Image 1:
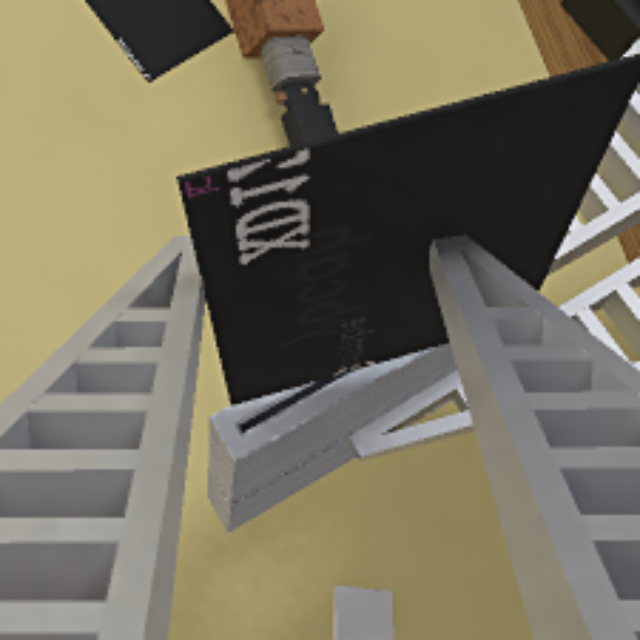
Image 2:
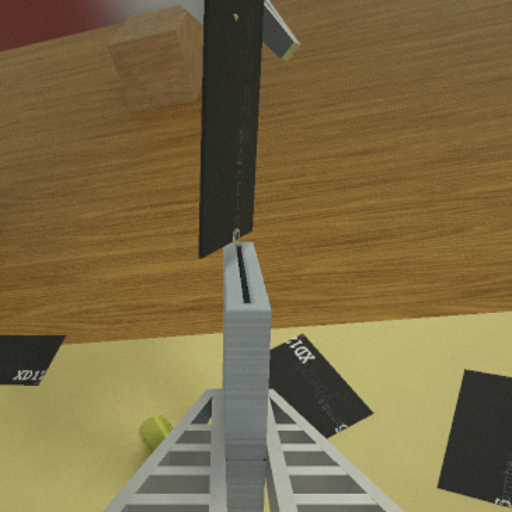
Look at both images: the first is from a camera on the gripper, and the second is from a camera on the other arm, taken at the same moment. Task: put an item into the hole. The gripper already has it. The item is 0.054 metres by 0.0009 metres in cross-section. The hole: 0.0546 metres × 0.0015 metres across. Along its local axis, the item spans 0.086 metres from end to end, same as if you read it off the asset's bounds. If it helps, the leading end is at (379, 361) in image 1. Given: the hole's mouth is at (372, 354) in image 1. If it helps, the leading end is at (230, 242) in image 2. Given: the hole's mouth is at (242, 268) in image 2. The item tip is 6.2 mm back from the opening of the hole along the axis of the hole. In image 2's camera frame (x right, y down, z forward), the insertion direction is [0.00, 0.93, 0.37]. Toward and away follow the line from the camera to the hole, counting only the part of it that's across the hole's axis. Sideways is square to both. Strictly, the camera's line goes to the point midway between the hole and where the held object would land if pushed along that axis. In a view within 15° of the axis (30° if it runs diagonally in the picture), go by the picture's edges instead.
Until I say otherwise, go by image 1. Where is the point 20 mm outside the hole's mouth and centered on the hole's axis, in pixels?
(388, 314)
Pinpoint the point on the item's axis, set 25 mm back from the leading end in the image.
(387, 311)
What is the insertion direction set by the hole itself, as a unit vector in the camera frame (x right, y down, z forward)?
[-0.05, 0.51, 0.86]
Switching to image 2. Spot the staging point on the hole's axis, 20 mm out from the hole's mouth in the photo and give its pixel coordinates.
(243, 186)
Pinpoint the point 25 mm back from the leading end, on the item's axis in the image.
(234, 136)
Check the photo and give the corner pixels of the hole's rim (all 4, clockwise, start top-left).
(236, 244), (241, 244), (251, 301), (243, 301)
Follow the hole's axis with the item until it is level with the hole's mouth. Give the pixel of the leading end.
(230, 266)
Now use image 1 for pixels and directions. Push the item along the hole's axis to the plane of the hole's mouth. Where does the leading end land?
(374, 372)
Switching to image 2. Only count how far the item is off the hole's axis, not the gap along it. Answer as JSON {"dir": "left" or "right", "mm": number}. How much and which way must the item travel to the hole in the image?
{"dir": "right", "mm": 3}
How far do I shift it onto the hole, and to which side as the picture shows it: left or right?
3 mm to the right
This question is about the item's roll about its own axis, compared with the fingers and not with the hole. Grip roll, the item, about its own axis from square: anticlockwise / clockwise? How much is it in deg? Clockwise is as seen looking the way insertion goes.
15.6 degrees anticlockwise
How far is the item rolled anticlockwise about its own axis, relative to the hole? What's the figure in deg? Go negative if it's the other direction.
-14.4
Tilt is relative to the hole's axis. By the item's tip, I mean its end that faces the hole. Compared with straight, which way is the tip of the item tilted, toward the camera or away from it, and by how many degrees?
Toward the camera, 4.8°
